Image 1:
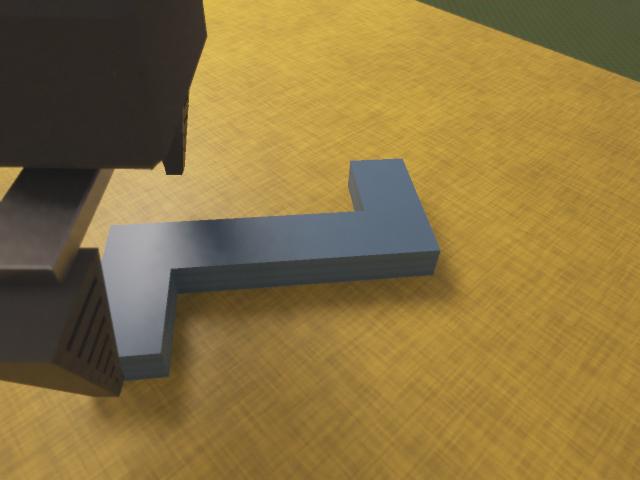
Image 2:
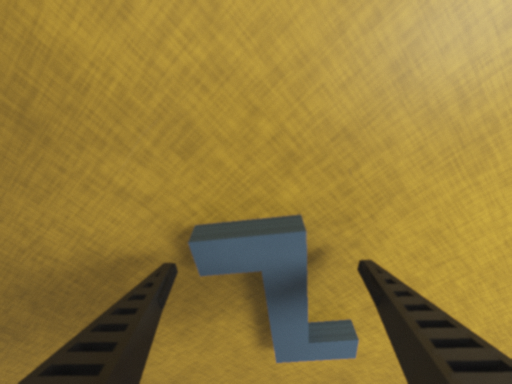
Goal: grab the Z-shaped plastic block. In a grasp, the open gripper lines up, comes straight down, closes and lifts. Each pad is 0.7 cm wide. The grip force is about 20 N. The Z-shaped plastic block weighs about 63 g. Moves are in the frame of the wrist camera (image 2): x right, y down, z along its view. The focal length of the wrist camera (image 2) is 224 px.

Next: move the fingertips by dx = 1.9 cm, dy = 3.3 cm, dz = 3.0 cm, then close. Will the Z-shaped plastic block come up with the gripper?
Yes

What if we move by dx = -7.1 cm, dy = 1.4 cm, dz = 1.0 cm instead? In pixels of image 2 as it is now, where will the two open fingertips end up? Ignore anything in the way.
[57, 286] and [222, 284]
